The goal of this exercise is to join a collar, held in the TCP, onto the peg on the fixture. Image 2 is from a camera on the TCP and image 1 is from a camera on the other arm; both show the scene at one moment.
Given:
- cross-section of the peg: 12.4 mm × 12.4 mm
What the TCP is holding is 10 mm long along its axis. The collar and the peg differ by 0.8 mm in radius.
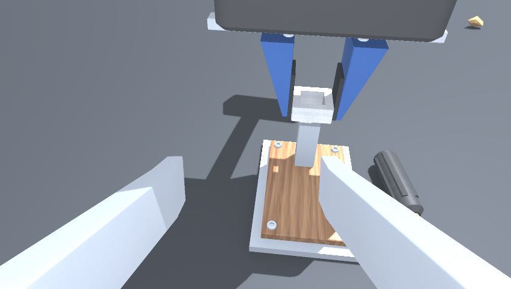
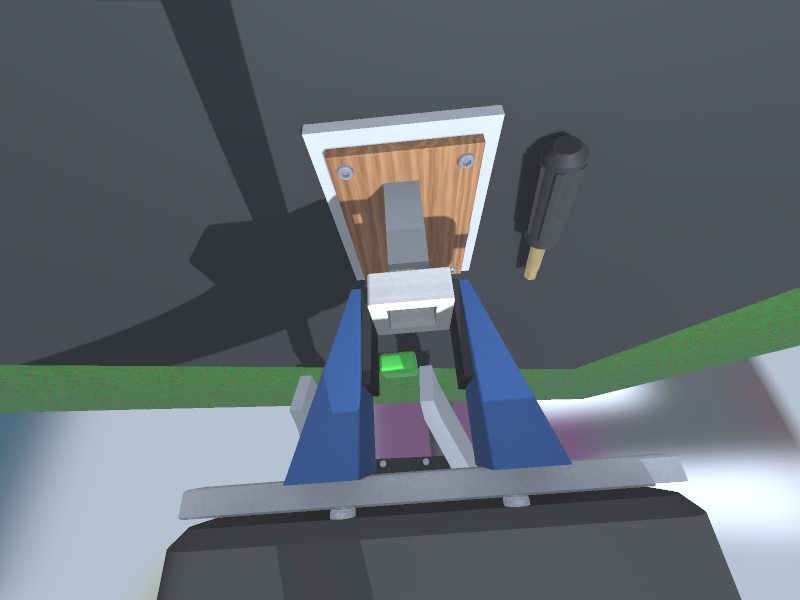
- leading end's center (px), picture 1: [310, 111]
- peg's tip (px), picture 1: [309, 120]
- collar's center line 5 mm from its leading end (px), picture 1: [311, 104]
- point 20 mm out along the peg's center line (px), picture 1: [313, 92]
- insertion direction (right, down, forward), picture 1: [-0.02, 0.76, 0.65]
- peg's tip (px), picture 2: [409, 273]
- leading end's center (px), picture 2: [409, 289]
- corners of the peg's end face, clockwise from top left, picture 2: [387, 264], [428, 260], [428, 281], [391, 284]
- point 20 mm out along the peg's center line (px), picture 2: [414, 332]
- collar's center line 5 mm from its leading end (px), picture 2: [411, 304]
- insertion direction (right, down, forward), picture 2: [-0.07, -0.89, 0.46]
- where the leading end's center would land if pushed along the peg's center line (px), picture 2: [408, 272]
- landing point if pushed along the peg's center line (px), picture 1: [309, 119]
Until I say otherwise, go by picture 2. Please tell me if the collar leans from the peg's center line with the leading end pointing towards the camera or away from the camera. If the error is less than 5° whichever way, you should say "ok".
ok
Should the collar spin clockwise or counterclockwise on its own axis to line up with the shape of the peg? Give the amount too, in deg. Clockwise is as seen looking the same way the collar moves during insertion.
0°
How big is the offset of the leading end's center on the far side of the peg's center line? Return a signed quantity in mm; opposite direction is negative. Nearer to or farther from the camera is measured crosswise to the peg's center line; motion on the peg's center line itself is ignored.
-1
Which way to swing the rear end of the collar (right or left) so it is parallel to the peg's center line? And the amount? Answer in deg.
0°
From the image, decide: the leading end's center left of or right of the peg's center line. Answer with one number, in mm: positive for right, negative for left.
0
